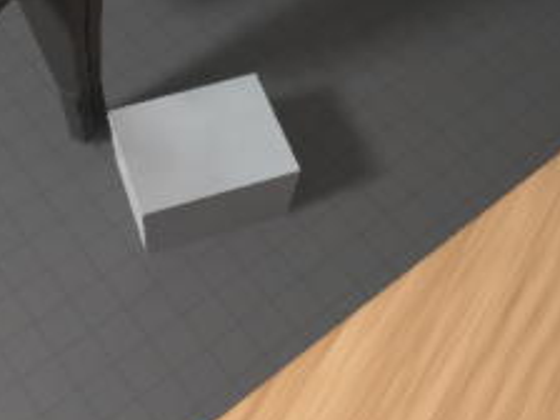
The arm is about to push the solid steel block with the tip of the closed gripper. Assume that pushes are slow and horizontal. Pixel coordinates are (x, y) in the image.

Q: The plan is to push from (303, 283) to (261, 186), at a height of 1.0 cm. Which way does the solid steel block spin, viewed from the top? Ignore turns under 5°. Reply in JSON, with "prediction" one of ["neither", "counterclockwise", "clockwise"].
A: {"prediction": "counterclockwise"}
